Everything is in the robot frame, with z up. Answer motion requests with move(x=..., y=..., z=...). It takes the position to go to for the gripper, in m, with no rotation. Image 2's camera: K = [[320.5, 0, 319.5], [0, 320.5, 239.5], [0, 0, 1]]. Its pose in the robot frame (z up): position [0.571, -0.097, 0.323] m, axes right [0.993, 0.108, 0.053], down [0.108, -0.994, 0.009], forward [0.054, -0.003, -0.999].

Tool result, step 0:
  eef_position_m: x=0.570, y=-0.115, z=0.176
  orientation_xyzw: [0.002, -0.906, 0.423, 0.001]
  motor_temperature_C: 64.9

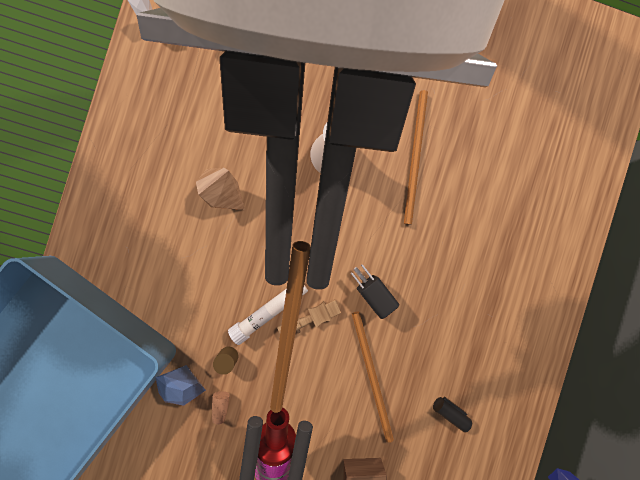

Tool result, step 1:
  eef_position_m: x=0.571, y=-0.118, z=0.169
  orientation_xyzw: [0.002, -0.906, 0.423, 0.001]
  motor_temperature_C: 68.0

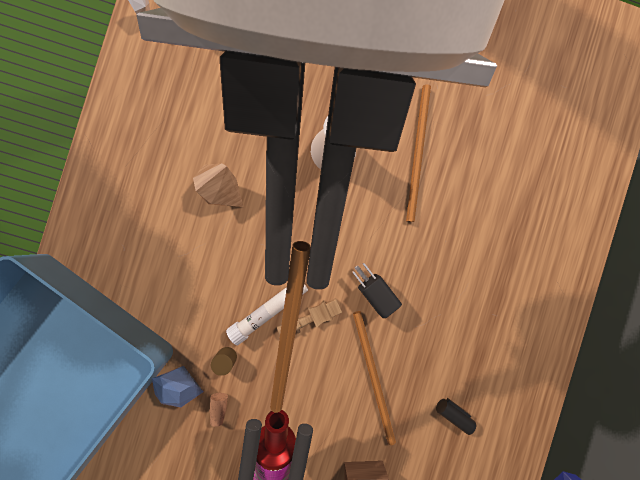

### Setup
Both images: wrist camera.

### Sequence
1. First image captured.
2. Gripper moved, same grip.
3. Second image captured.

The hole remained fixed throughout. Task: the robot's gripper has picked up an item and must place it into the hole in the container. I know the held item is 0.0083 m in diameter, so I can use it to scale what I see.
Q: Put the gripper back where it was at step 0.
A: move(x=0.570, y=-0.115, z=0.176)
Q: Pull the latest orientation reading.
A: [0.002, -0.906, 0.423, 0.001]
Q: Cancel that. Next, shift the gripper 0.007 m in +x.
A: move(x=0.578, y=-0.118, z=0.169)
